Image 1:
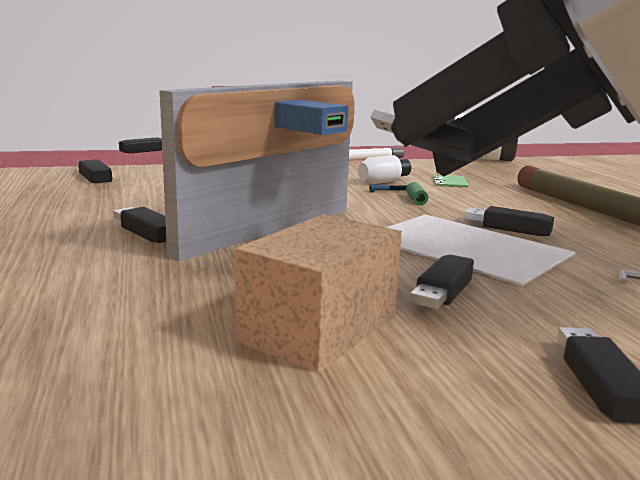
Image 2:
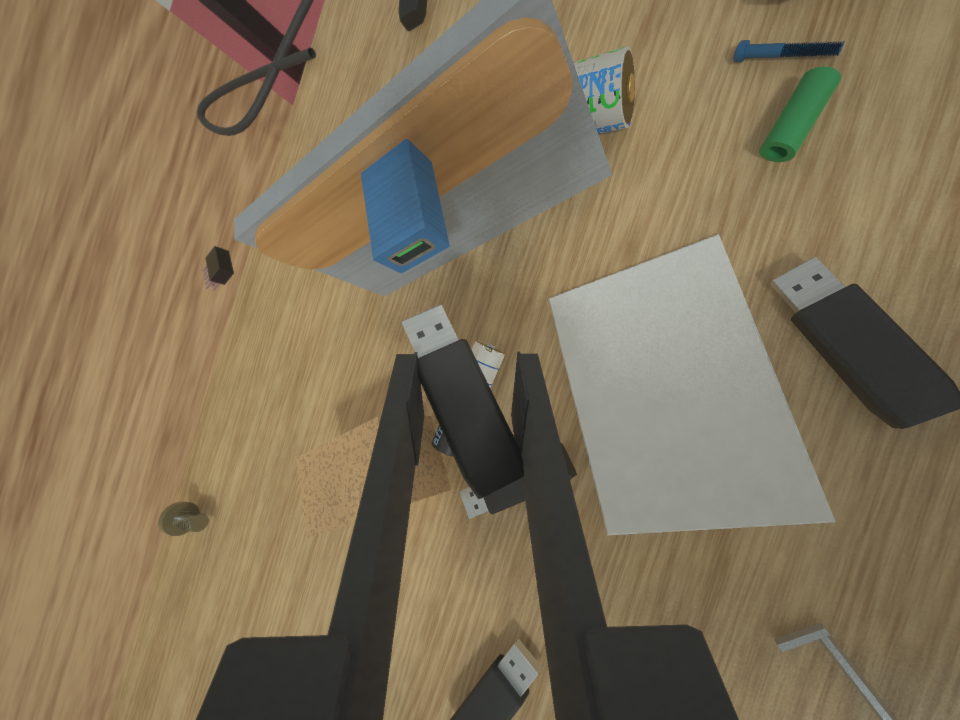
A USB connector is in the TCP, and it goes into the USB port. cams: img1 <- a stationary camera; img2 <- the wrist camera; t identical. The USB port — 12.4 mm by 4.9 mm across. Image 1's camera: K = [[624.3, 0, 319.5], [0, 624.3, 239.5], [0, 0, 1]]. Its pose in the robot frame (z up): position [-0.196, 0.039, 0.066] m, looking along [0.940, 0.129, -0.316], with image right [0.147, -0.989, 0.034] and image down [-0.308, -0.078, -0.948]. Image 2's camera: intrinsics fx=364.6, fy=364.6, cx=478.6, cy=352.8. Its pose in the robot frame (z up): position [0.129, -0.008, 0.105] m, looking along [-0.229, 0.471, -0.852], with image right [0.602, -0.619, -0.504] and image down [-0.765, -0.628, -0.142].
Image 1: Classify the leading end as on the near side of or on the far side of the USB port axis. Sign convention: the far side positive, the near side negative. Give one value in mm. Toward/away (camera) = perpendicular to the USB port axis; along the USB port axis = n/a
1
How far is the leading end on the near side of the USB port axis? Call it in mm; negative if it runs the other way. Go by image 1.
-1
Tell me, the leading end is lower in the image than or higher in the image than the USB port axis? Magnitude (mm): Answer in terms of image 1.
Higher, 3 mm
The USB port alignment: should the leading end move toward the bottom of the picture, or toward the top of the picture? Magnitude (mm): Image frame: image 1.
Down, 3 mm
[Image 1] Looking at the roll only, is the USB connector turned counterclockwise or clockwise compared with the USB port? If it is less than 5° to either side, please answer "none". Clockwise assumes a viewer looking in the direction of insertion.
Clockwise
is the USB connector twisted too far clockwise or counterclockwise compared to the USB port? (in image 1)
clockwise
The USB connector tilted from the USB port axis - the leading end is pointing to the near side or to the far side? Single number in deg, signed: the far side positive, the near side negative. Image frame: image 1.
-12
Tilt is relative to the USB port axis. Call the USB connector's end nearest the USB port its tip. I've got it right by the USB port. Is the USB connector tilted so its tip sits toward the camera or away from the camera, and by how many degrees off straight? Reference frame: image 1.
Tip toward the camera, 12°
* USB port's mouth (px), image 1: (335, 120)
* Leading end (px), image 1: (375, 118)
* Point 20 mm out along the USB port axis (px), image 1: (368, 124)
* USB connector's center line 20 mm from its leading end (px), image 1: (413, 130)
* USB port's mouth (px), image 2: (411, 252)
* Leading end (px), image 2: (422, 315)
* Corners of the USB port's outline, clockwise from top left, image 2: (391, 258), (422, 240), (432, 246), (402, 264)
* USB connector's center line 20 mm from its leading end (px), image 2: (452, 379)
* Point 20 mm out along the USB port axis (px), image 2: (422, 312)
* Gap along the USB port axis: 23 mm
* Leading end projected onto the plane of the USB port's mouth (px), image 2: (409, 246)
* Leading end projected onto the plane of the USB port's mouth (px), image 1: (338, 113)
